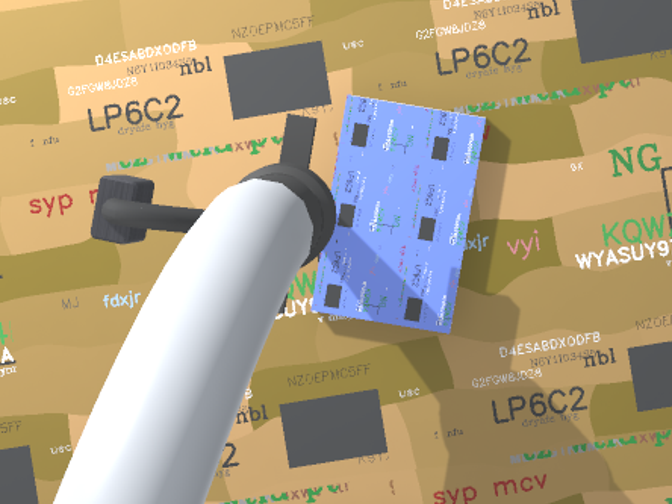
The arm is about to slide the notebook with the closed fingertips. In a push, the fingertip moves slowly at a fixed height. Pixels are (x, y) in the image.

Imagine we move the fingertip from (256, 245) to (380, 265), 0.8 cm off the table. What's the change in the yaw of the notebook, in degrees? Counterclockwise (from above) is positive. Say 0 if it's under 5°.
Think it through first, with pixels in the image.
In the image, it goes mostly right.
The center of mass is at (399, 213).
The push's line passes below the center of mass.
Pushing right, below the center of mass, turns it counterclockwise.
Answer: 22
